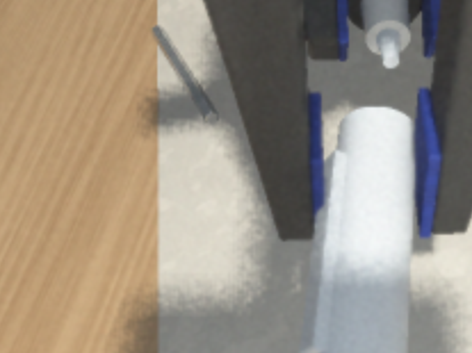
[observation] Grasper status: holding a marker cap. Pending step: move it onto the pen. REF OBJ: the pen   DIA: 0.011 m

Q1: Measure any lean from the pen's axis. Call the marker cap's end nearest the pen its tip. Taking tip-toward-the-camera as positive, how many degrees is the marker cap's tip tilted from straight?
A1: 4.3 degrees
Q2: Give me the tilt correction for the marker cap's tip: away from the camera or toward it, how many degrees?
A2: Away from the camera, 4.3°
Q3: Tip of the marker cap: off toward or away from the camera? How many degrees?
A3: Toward, 4.3°
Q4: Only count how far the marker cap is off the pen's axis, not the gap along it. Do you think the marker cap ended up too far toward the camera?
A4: Yes
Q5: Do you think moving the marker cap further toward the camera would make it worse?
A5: Yes
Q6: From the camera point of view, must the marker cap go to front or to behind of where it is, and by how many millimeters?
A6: To behind, 2 mm
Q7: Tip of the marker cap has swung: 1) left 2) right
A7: 2
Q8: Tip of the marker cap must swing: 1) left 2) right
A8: 1
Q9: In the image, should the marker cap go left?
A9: No
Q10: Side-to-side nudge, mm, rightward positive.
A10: 4 mm
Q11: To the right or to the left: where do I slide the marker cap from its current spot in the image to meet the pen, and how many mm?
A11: To the right, 4 mm
